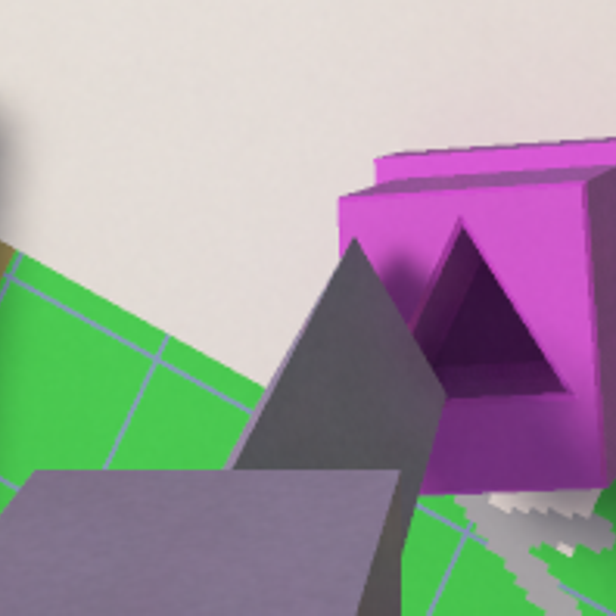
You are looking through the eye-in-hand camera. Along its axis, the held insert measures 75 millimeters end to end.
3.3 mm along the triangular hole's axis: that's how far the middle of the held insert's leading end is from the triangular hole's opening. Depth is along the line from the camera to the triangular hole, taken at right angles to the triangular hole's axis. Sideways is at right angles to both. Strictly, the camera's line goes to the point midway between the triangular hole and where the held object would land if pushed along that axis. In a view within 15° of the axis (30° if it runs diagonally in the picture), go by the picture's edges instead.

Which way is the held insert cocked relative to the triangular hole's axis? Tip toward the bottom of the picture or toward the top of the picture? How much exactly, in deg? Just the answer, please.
Up, 12°
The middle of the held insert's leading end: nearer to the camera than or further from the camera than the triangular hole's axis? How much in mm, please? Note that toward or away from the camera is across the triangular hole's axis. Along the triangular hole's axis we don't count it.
Further, 7.4 mm
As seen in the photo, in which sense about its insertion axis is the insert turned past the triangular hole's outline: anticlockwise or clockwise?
clockwise
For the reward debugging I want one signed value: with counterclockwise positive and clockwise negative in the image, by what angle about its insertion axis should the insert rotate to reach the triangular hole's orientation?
5°
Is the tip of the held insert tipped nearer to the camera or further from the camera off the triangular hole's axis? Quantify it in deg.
Further, 4°
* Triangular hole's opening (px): x=468, y=340
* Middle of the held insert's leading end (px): x=354, y=341
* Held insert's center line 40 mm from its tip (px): x=262, y=551
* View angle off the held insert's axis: 20°
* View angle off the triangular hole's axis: 17°
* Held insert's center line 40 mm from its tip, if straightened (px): x=161, y=449
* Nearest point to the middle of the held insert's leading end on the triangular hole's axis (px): x=458, y=347
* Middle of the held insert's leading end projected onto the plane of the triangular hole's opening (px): x=366, y=334
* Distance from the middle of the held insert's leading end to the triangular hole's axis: 8.8 mm
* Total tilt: 13°
